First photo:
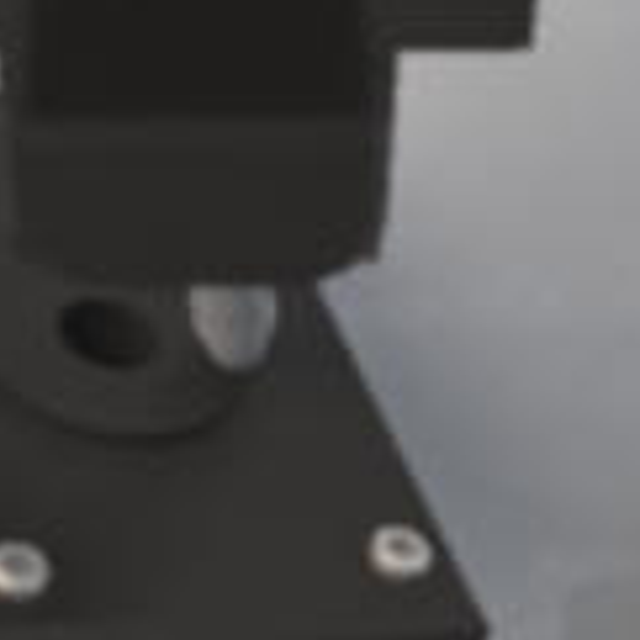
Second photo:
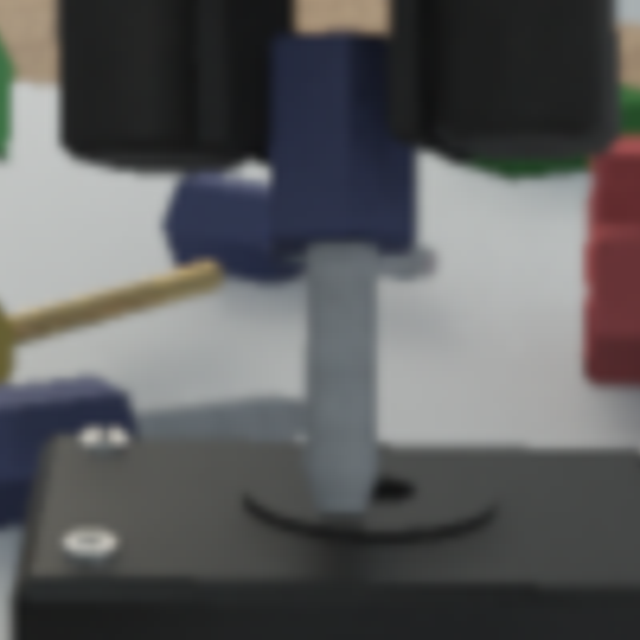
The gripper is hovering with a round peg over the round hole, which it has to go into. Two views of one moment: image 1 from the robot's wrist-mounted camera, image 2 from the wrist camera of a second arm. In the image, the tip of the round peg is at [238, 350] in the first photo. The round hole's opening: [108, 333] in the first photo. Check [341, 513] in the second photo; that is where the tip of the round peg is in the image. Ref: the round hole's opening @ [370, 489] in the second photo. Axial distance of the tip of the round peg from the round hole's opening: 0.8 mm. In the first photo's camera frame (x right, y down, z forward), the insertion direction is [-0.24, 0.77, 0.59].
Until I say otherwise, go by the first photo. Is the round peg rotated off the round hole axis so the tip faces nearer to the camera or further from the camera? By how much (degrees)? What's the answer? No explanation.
Further, 12.0 degrees

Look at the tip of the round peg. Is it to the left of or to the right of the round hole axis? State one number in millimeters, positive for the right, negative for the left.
9.0

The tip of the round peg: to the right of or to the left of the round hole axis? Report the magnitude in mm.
Right, 9.0 mm

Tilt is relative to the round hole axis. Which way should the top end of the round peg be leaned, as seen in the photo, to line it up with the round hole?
Right
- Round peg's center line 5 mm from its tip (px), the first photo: [232, 301]
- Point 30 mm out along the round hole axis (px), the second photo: [386, 120]
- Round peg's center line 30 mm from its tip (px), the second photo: [342, 130]
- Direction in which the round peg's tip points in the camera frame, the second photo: [0.00, 0.98, -0.20]
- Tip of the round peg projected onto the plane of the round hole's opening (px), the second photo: [340, 523]
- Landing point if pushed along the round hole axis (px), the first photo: [235, 358]
